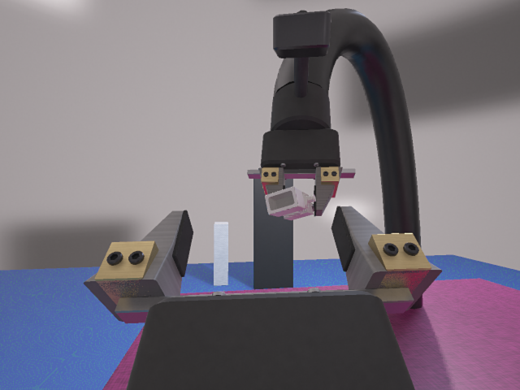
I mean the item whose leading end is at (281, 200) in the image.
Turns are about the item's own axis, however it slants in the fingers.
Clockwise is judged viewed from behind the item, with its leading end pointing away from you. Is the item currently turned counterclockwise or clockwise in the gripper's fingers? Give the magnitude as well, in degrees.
14° clockwise
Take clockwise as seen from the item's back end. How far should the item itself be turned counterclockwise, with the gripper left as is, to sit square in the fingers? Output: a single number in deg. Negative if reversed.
14
